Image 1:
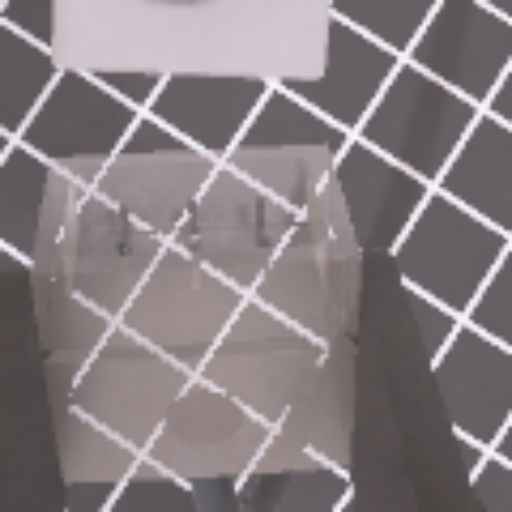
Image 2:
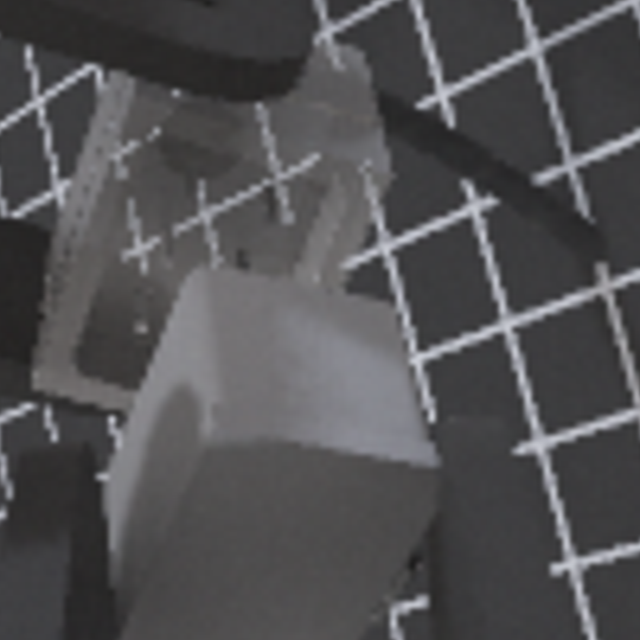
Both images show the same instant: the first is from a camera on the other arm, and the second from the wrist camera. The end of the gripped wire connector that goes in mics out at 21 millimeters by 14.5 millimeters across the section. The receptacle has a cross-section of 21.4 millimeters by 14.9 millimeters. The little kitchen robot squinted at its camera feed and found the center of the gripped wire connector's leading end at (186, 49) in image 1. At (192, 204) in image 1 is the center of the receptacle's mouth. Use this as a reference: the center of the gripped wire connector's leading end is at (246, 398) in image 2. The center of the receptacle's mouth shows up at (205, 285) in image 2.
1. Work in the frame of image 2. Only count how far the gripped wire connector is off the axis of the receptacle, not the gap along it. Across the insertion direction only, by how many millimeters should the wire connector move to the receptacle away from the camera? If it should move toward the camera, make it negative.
-1.1 mm
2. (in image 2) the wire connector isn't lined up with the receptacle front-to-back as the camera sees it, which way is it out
back, away from the camera
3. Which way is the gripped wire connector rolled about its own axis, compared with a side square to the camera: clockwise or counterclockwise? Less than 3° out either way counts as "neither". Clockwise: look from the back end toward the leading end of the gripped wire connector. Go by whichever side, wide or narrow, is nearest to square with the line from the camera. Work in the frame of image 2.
Clockwise
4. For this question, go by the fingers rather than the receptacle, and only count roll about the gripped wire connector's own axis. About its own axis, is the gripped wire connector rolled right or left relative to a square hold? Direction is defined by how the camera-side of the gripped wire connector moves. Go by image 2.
Right
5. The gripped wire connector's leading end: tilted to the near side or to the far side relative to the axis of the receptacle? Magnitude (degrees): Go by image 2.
7.8° to the near side
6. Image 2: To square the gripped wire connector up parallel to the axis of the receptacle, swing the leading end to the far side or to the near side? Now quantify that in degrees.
7.8° to the far side
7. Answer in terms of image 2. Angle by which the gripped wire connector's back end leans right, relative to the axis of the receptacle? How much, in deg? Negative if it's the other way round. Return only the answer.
3.7
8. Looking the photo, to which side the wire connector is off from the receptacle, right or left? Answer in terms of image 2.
Right
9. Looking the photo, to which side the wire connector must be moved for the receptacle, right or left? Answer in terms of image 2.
Left
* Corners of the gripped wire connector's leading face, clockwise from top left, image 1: (63, 21), (301, 32), (326, 82), (50, 71)
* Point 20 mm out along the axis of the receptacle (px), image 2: (208, 449)
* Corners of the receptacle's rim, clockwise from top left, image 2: (154, 131), (352, 192), (251, 422), (67, 372)
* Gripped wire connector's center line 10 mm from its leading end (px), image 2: (261, 505)
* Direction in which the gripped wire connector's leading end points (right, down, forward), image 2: [-0.13, -0.64, 0.75]
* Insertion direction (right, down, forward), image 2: [-0.07, -0.54, 0.84]
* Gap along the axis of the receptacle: 12.9 mm
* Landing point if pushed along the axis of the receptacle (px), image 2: (240, 297)
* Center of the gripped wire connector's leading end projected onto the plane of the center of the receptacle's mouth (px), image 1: (192, 187)
